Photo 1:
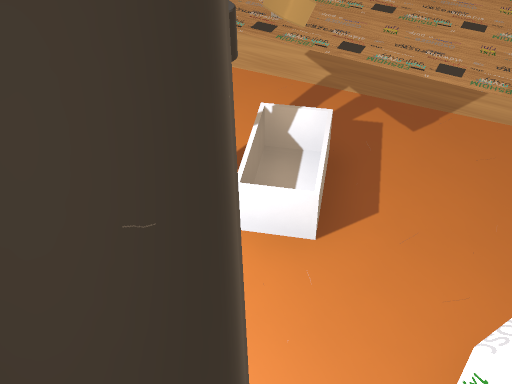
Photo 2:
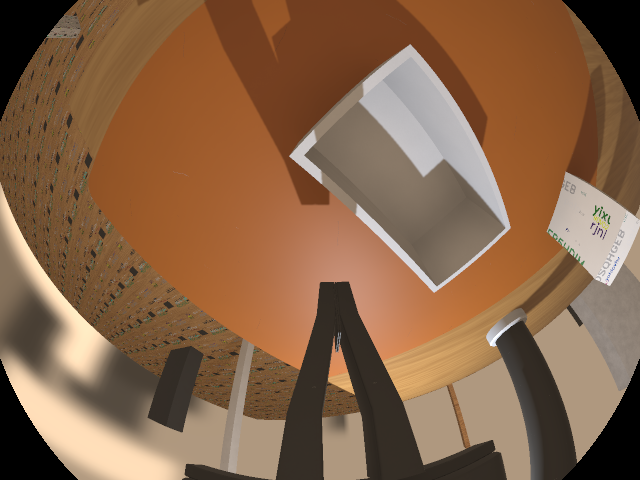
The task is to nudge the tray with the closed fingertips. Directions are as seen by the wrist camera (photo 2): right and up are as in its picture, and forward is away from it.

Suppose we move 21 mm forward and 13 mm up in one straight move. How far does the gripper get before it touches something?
All the way

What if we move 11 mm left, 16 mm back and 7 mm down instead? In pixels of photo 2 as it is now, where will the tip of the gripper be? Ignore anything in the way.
(315, 314)

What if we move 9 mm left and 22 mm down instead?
(318, 327)

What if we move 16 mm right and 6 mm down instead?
(359, 303)

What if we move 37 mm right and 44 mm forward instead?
(374, 279)
